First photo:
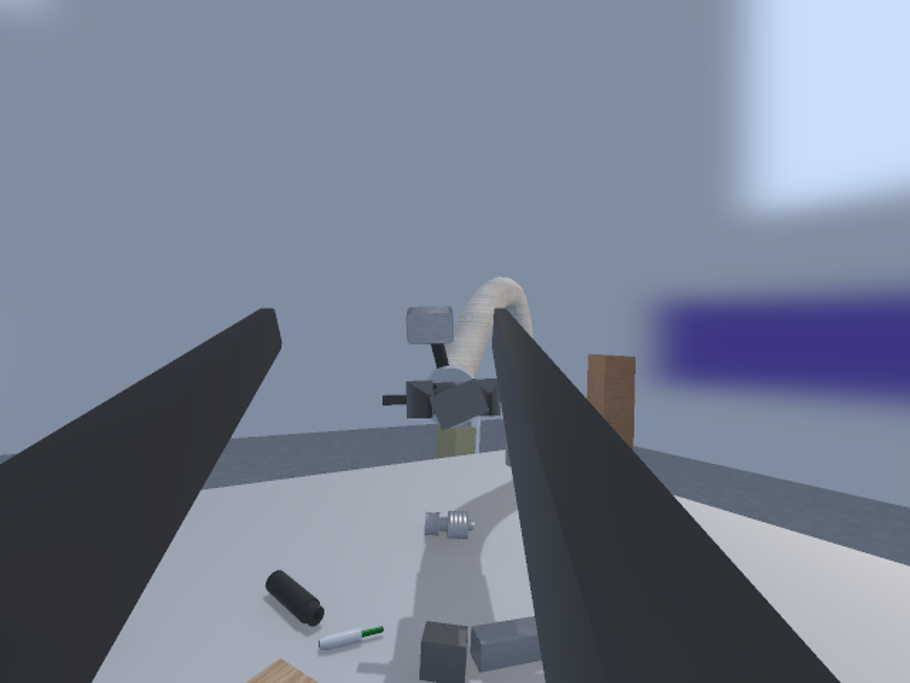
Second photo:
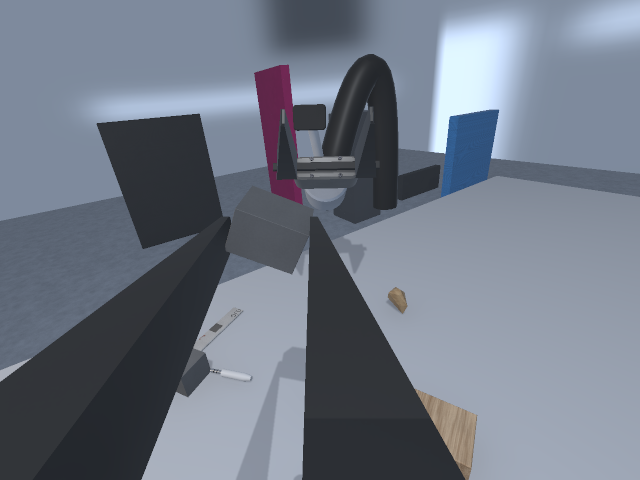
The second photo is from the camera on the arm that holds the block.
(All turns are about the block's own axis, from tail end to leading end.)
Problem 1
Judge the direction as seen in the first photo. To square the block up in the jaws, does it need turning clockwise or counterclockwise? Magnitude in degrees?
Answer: clockwise, 21 deg
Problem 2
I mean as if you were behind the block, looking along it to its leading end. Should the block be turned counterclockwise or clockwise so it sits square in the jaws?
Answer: counterclockwise
